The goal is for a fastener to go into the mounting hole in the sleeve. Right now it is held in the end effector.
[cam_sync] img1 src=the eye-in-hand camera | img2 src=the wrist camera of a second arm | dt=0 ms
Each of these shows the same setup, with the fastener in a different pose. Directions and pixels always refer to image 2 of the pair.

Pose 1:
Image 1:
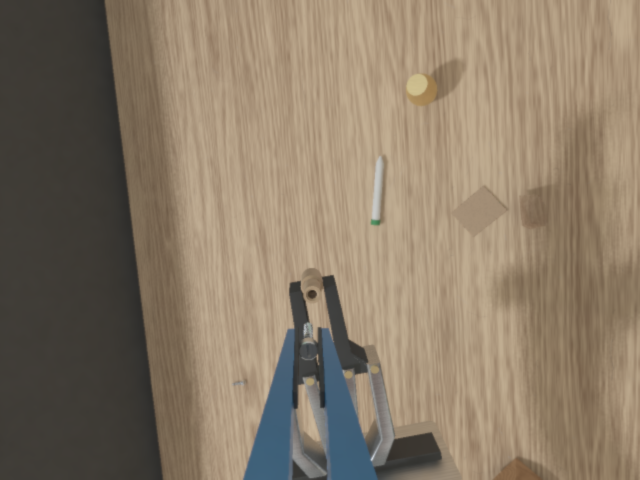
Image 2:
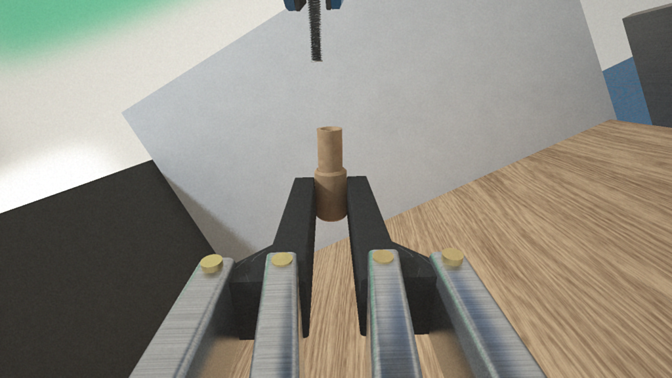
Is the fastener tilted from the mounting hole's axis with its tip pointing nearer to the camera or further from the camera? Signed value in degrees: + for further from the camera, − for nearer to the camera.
2

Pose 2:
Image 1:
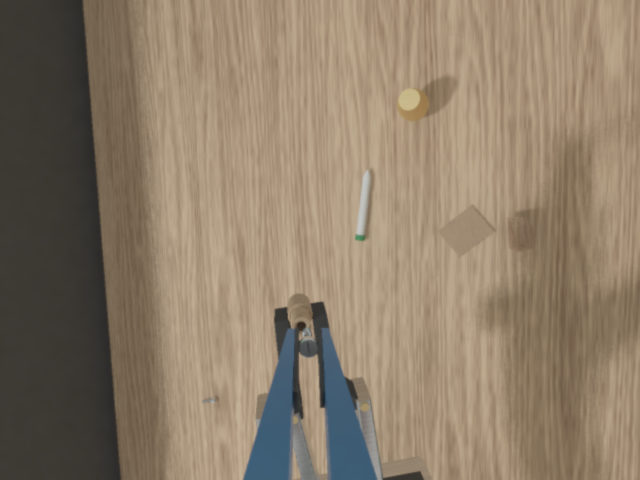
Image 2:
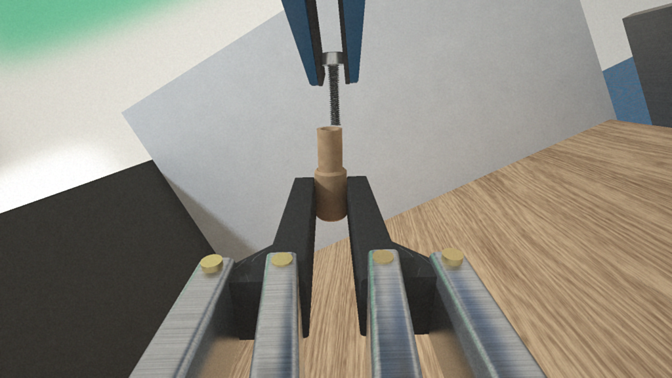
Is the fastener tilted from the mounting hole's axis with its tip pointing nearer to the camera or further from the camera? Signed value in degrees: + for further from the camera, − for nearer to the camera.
-6

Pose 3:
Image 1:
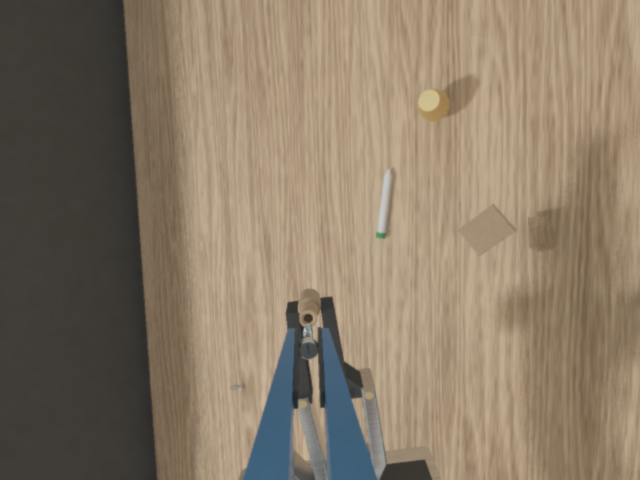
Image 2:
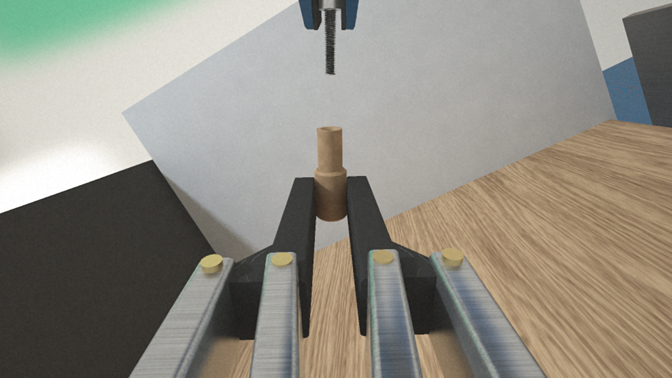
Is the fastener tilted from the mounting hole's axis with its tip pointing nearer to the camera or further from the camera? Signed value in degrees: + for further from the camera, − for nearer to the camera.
0

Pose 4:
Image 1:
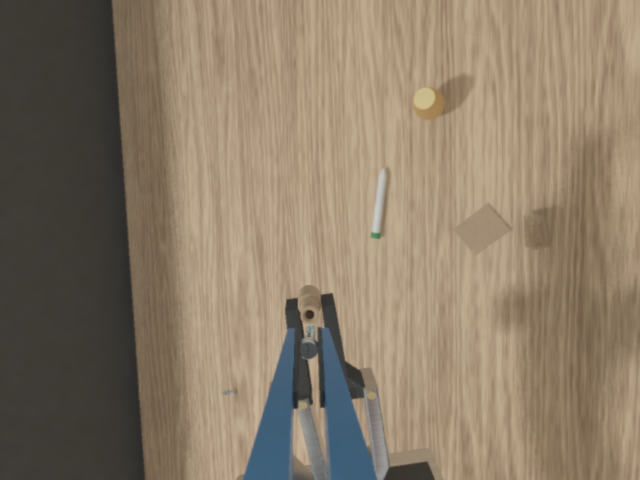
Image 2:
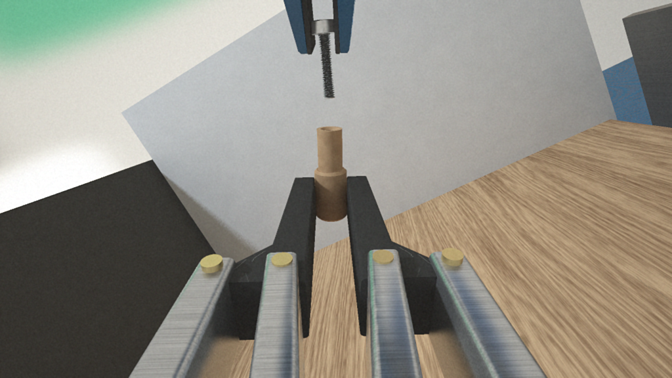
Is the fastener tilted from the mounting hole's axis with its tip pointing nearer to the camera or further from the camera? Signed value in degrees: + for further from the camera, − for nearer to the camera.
-1
